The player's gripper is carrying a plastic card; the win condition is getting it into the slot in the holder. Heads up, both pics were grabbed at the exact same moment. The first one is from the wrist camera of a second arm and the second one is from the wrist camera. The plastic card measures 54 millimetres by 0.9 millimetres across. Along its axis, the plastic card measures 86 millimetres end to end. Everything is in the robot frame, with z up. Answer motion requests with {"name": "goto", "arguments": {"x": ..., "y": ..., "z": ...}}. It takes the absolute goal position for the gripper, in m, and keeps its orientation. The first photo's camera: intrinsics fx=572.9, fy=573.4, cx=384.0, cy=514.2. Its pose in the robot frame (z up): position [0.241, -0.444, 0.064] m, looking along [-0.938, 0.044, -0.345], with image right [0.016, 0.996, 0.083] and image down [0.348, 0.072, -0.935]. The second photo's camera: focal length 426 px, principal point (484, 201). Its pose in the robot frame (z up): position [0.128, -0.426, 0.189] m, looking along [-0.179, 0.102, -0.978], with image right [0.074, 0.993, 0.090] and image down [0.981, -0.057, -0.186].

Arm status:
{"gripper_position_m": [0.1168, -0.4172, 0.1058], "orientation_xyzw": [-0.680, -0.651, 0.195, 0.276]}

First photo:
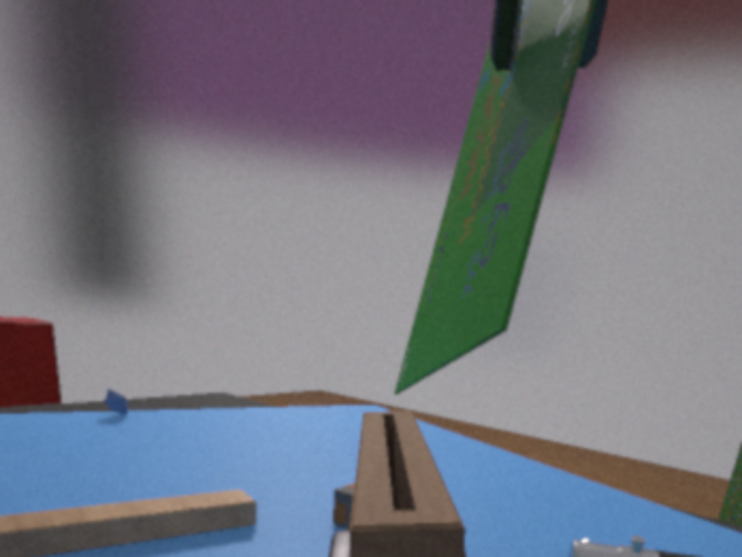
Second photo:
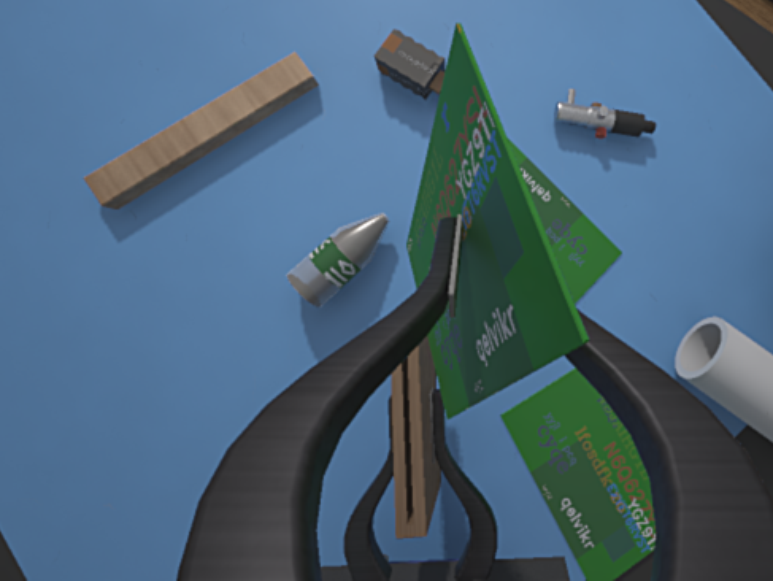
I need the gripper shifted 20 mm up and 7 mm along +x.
{"name": "goto", "arguments": {"x": 0.1238, "y": -0.4172, "z": 0.1258}}
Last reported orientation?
[-0.680, -0.651, 0.195, 0.276]
